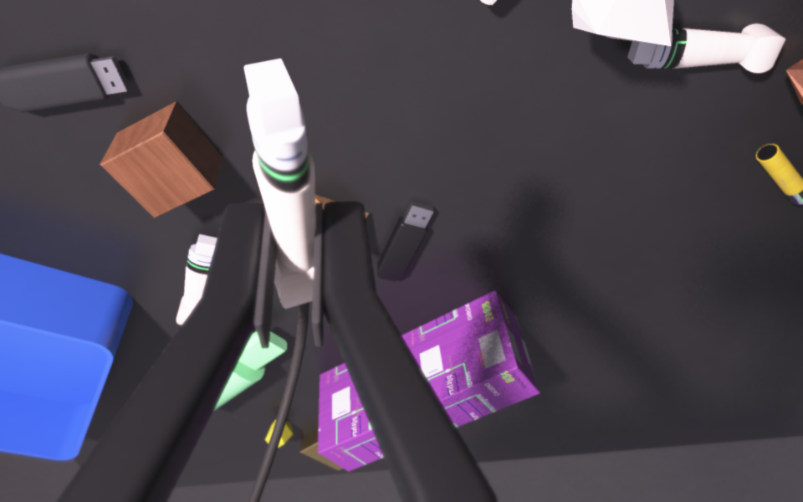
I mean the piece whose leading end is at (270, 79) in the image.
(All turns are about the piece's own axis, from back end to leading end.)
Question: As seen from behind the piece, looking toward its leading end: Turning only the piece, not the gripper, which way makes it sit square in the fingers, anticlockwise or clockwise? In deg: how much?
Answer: anticlockwise, 18°
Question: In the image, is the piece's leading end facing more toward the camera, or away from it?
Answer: toward
